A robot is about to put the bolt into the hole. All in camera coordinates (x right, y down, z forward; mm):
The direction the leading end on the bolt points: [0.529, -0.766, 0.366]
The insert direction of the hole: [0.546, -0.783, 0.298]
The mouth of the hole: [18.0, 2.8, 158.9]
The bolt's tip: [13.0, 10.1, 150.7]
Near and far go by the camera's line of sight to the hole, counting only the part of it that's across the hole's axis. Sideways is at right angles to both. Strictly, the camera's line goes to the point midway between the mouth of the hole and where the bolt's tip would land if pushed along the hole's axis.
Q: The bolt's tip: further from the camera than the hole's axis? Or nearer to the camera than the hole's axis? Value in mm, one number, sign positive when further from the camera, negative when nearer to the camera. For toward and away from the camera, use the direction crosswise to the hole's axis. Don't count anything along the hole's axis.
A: -5.1
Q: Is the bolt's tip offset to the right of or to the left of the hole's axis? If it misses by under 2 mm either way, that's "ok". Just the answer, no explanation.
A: ok
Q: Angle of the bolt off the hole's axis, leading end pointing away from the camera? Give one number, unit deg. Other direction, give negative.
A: 4
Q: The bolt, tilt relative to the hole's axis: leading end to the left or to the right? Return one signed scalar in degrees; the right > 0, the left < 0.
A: -1
